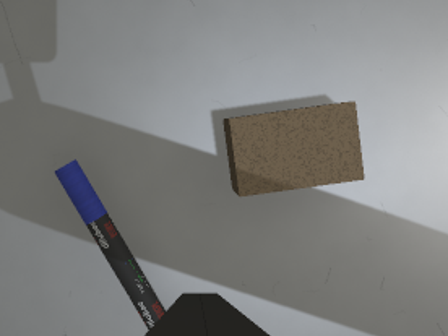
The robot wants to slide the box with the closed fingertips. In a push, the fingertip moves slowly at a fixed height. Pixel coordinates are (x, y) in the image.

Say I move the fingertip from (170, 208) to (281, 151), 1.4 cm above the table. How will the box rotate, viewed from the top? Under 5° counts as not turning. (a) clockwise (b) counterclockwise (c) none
c
